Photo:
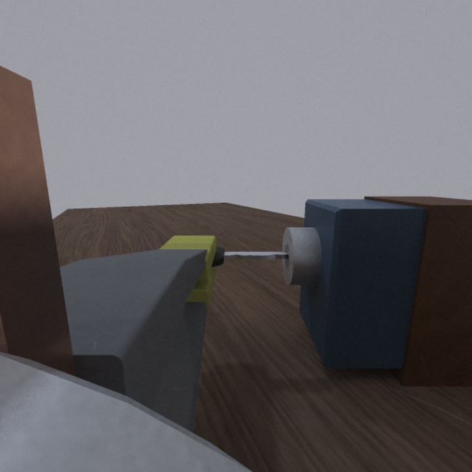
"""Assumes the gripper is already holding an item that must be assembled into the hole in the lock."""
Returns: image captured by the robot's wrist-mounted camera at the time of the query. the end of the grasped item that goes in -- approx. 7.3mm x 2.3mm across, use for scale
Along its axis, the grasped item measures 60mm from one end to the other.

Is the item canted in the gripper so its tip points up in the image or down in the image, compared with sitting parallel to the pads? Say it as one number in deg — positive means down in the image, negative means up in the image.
0

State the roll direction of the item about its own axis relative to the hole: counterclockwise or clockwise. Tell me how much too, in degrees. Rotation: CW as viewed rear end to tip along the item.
Can't tell exactly from this view: somewhere between 30 deg clockwise and 4 deg counterclockwise. I'd look again from closer, or from another side.

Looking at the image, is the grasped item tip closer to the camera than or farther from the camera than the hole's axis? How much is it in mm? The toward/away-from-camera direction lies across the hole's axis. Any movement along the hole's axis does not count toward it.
Hard to tell from this view: somewhere between 5.0 mm closer and 7.0 mm farther. A closer look or another angle would help.
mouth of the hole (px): (287, 256)
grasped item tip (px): (286, 255)
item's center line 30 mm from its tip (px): (230, 255)
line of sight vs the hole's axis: 79 deg
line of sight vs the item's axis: 79 deg
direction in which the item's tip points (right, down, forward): [1.00, 0.00, 0.00]
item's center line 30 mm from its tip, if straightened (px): (230, 255)
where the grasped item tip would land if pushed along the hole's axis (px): (287, 255)
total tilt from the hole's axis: 0 deg
